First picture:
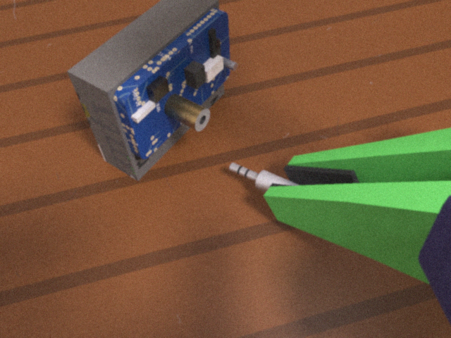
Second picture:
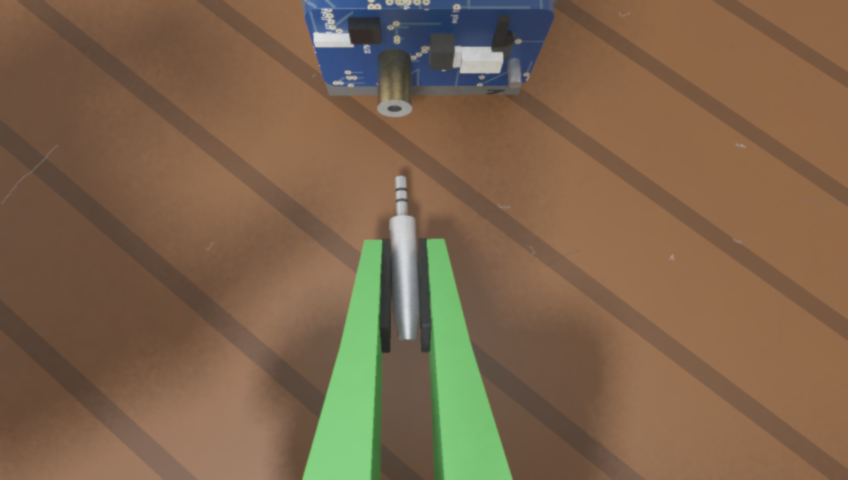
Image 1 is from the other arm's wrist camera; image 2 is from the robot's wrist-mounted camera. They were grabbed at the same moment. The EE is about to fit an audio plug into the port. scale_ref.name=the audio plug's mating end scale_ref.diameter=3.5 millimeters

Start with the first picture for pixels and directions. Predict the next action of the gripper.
Tilt the audio plug's back end 4° down in the image and 3° away from the camera, pivoting on its leading end. Shift the audio plug 11 mm up in the image and 19 mm towards the camera. Then push it straight in.
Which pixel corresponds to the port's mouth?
(202, 120)
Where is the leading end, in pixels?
(230, 166)
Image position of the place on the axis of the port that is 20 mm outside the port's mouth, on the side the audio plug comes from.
(247, 142)
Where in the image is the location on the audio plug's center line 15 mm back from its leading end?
(262, 180)
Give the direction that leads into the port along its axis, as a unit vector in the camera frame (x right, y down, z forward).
[-0.81, -0.44, 0.39]
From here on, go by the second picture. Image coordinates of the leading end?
(400, 177)
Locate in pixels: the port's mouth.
(394, 108)
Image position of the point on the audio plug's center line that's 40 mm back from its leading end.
(406, 307)
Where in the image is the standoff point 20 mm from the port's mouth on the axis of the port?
(395, 179)
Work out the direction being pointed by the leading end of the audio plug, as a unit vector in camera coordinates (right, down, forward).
[-0.06, -0.95, 0.31]
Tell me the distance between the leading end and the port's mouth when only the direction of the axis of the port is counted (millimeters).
11 mm
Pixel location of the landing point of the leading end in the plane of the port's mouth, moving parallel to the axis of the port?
(400, 142)
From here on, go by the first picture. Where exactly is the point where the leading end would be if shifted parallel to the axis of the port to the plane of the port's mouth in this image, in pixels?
(208, 154)
